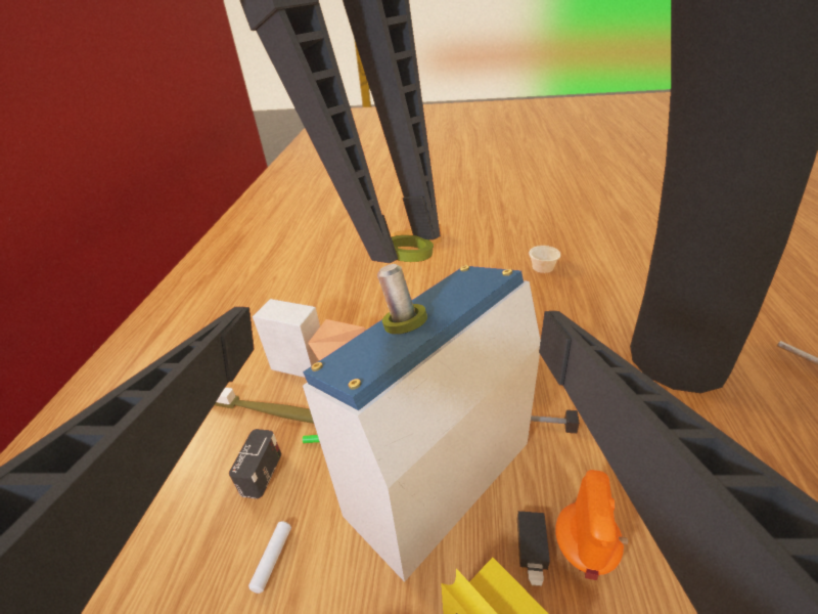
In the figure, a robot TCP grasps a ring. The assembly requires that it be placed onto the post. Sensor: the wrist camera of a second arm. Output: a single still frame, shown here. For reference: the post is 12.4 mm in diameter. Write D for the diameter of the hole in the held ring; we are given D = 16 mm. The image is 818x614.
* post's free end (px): (388, 267)
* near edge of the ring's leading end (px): (411, 262)
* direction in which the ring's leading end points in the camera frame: [-0.06, 0.88, 0.48]
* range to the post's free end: 21.9 cm
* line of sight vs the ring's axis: 68°
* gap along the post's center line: 5.6 mm
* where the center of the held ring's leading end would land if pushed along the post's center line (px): (411, 263)

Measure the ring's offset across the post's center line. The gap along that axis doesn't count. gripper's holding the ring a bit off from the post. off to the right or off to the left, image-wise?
to the right

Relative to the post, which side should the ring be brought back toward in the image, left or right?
Left

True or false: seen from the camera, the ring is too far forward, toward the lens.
True

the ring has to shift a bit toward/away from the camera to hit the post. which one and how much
away, 4.3 mm

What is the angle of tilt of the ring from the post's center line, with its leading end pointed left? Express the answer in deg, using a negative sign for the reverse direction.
+19

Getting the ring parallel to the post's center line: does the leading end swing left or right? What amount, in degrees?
right, 19°

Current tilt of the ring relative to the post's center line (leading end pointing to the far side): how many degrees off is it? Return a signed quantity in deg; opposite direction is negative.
+7

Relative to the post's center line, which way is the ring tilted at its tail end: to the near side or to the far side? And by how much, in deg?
near side, 7°
